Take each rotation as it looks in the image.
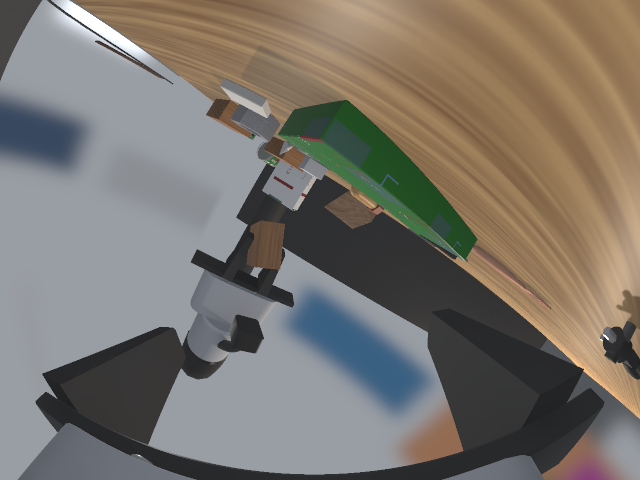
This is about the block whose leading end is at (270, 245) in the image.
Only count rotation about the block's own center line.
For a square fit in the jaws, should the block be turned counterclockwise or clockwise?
clockwise

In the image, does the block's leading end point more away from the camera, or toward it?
toward
